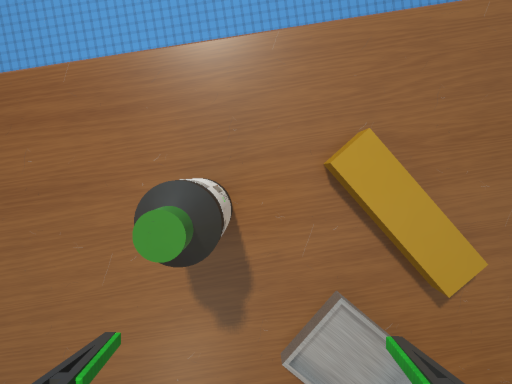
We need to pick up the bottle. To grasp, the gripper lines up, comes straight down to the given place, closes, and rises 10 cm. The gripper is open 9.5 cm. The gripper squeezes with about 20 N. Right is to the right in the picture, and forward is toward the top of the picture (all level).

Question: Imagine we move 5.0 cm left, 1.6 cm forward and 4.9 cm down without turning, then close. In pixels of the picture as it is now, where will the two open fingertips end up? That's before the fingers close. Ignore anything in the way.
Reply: (68, 255) and (249, 258)

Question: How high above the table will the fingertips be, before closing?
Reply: 12.2 cm

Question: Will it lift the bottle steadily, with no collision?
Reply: No.
